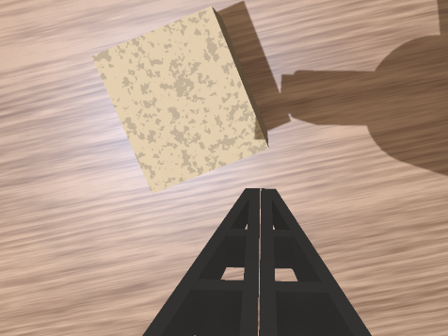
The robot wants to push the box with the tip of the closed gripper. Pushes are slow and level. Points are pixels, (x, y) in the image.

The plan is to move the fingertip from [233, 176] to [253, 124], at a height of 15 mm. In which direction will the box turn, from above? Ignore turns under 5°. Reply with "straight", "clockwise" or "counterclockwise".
counterclockwise
